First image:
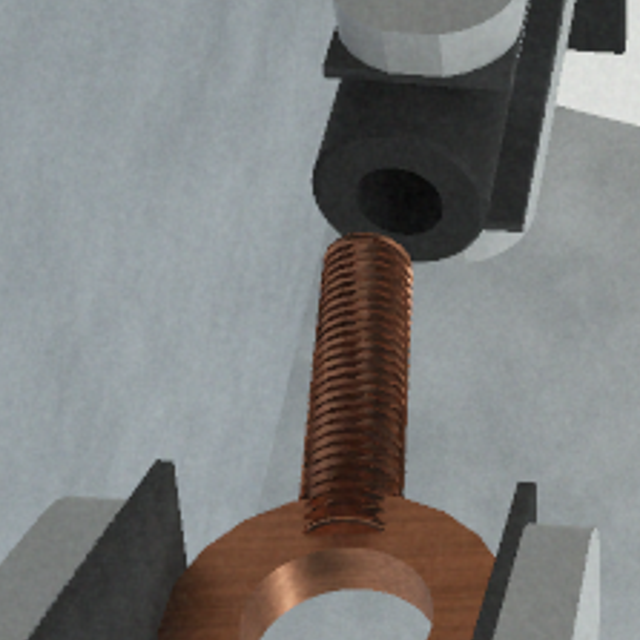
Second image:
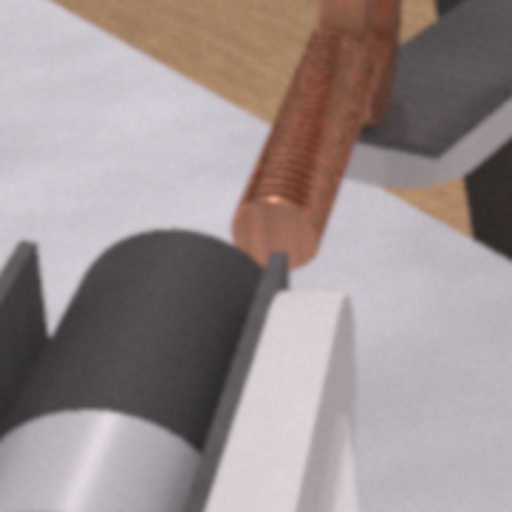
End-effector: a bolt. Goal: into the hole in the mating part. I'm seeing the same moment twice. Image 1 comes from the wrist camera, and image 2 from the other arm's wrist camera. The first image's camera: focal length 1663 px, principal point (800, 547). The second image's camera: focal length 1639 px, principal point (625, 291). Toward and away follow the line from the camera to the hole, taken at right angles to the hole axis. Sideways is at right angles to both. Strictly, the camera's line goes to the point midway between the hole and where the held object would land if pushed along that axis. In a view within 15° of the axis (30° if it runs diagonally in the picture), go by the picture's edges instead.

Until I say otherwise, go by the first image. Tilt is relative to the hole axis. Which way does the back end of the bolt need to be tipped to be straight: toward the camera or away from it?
The back end needs to be tipped away from the camera.
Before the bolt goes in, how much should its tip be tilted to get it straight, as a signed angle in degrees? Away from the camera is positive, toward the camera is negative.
-6°
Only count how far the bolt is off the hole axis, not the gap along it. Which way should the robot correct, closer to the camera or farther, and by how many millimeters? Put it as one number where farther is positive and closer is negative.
+3.5 mm
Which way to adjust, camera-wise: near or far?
Far.
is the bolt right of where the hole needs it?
no
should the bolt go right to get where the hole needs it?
yes
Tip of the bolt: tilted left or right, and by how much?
Left by 6°
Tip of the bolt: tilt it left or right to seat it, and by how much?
Right by 6°
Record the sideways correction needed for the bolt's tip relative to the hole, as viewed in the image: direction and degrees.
Right, 6°
